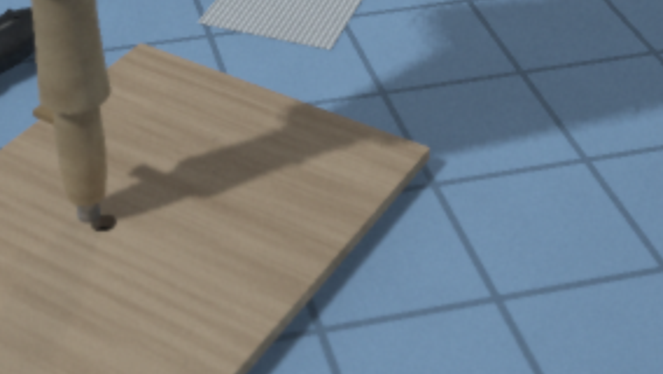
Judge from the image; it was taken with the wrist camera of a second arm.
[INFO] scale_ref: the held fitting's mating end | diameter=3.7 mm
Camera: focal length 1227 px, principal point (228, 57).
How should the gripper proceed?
Move the held fitting 2.2 mm right and 1.9 mm closer to the camera. Then guide it straight in.
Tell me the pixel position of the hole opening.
(103, 222)
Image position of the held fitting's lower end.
(89, 215)
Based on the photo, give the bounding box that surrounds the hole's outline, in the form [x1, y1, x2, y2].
[90, 214, 116, 231]
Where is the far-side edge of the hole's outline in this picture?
(102, 214)
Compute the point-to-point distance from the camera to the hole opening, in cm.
20.1 cm
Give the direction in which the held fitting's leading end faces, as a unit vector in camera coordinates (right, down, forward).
[0.03, 0.83, 0.55]
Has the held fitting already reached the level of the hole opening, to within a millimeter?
Yes
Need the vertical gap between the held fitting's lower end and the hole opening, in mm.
0.2
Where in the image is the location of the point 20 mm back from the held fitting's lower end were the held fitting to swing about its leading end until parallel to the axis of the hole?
(77, 116)
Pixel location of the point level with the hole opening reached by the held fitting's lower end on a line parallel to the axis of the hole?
(89, 216)
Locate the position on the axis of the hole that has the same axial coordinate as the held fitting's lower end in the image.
(103, 221)
